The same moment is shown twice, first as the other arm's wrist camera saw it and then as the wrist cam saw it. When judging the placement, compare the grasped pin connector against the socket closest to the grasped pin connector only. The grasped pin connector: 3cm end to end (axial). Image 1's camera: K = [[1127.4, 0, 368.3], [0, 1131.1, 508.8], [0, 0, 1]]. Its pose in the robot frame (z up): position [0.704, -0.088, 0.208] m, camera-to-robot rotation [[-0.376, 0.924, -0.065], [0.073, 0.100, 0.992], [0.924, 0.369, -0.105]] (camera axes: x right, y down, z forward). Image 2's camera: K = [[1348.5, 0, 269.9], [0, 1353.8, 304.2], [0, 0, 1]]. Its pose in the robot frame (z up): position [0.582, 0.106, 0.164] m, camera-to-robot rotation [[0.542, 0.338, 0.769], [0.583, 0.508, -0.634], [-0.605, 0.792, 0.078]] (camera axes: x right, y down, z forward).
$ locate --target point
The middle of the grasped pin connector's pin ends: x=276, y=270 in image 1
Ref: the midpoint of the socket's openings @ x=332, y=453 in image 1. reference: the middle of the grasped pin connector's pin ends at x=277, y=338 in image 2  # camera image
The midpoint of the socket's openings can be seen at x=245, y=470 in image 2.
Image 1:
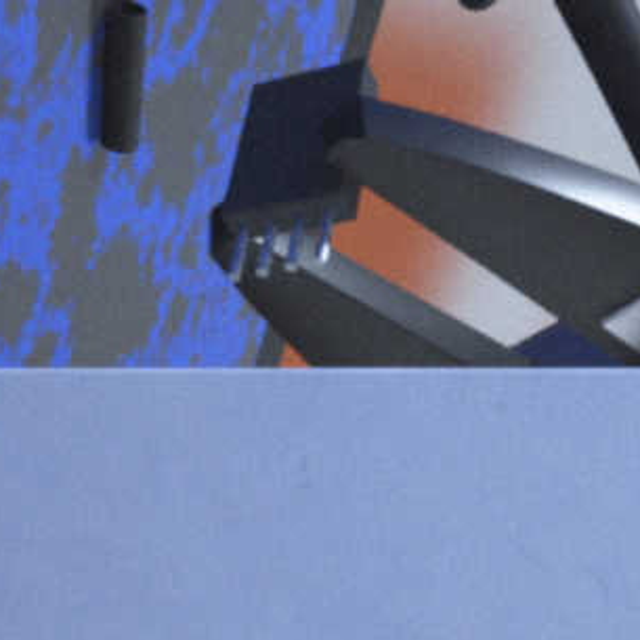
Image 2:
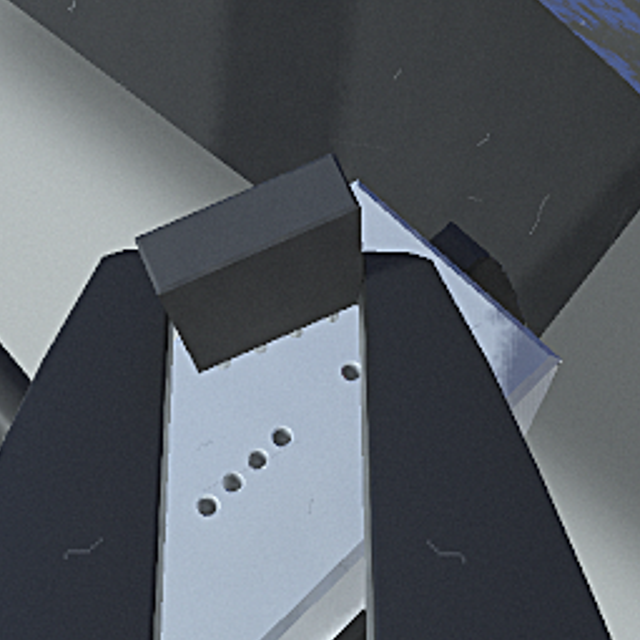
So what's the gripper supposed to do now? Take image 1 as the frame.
Swing the grasped pin connector's back end 7° to the left and 2° toward the viewer, pivoting on its leading end. Twist it 21° anticlockwise, as seen from its back end. Shift the grasped pin connector 7 mm to the right and 1 mm away from the viewer. Then slide it straight in.

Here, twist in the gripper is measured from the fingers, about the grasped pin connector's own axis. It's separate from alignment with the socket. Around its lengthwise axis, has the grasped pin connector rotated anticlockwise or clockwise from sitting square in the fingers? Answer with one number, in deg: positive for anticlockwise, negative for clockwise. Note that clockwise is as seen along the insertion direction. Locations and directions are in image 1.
24

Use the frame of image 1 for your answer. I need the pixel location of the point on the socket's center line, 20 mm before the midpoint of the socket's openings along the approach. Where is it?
x=335, y=294

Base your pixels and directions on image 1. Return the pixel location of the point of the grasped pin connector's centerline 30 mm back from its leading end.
x=316, y=84

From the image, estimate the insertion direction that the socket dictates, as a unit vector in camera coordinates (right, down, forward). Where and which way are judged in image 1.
[0.00, 0.89, -0.46]

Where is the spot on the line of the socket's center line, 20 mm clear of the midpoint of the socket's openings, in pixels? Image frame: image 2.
x=237, y=405

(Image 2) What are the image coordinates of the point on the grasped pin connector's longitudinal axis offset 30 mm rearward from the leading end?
x=246, y=221

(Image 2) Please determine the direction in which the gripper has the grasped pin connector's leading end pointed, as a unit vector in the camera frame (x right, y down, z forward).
[0.08, 0.29, 0.95]

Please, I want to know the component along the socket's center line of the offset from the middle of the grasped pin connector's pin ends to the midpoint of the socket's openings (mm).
22 mm

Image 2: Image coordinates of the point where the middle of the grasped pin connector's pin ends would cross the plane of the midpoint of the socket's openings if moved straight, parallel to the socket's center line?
x=281, y=419

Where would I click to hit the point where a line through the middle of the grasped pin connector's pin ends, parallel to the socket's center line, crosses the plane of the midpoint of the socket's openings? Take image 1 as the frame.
x=268, y=446
